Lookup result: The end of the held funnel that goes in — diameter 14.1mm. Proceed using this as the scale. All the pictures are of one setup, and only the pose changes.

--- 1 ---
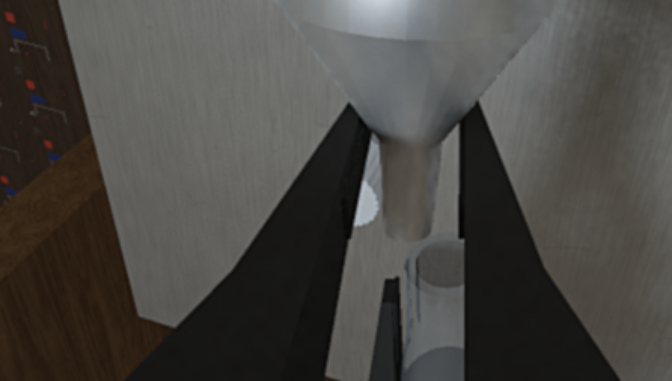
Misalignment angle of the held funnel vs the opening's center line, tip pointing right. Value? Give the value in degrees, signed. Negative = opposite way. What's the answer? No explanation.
-3

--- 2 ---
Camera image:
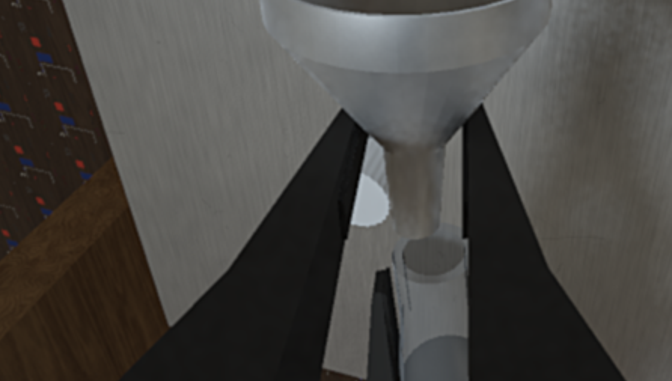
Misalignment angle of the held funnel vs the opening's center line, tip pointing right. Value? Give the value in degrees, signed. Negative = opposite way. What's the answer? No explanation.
-4
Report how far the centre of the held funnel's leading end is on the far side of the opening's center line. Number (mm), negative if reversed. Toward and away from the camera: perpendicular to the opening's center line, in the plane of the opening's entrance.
-1

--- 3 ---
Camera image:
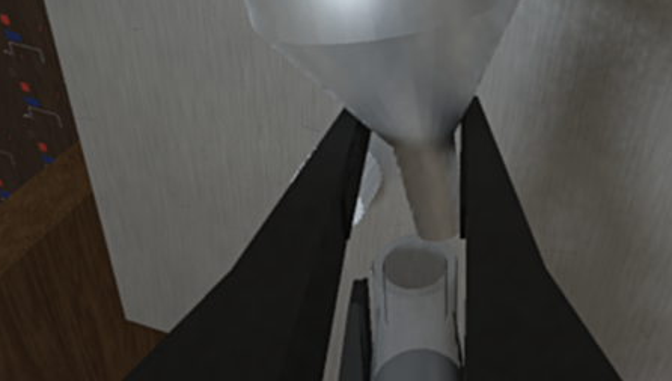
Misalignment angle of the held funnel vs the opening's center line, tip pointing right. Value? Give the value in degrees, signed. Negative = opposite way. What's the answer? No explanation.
+9

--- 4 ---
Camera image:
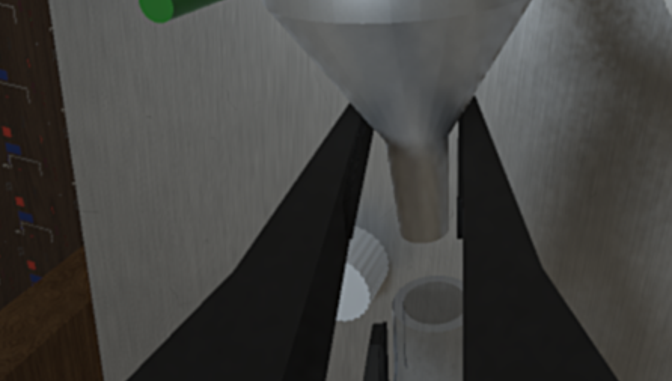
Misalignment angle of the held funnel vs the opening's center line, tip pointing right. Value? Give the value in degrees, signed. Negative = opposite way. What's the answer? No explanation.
+4
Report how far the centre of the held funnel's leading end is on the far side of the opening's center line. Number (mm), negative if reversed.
-1

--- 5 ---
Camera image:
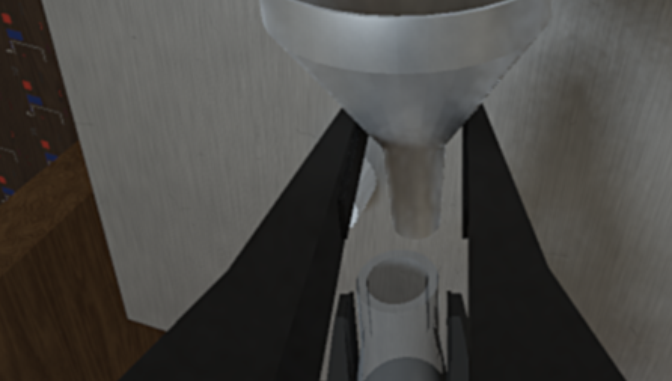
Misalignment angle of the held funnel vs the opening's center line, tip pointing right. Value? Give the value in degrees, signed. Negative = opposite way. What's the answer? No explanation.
0
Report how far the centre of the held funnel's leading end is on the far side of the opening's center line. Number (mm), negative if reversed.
-1

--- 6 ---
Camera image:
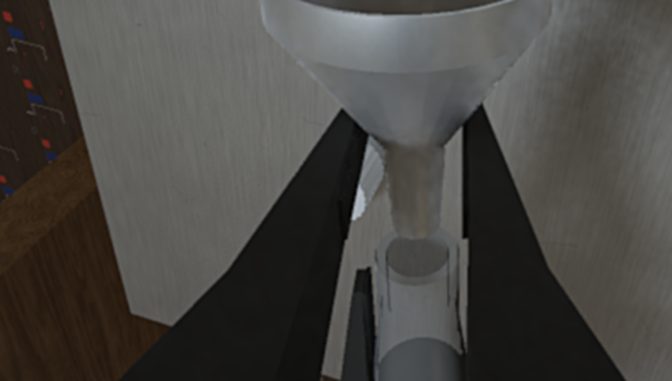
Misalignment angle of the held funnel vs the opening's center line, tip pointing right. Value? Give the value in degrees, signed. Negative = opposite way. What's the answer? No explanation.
0
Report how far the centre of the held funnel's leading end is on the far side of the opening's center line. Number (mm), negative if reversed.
0

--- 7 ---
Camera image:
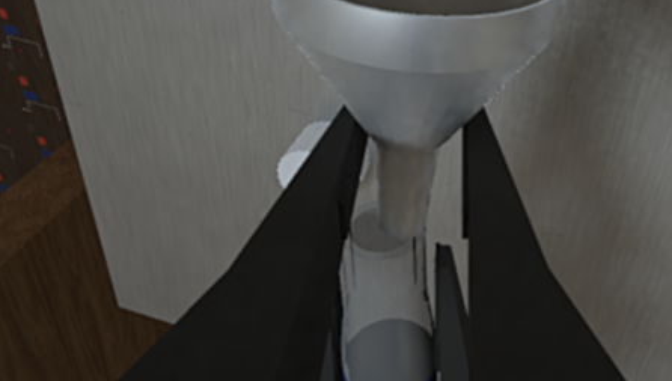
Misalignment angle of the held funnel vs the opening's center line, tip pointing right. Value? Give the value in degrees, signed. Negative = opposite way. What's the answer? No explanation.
-5

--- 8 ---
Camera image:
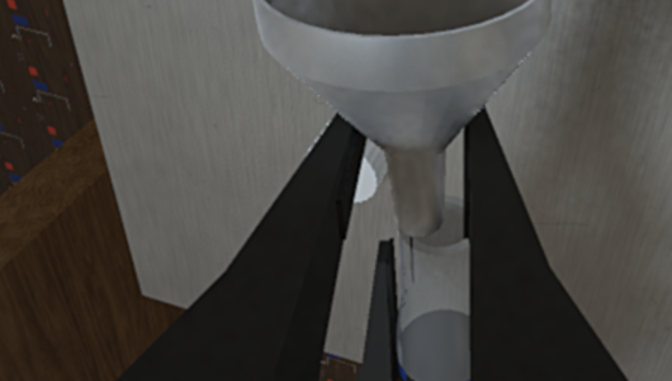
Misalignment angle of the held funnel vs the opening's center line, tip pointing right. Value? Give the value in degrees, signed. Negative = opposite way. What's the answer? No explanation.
+1
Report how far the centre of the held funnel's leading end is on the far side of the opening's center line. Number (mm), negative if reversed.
-1
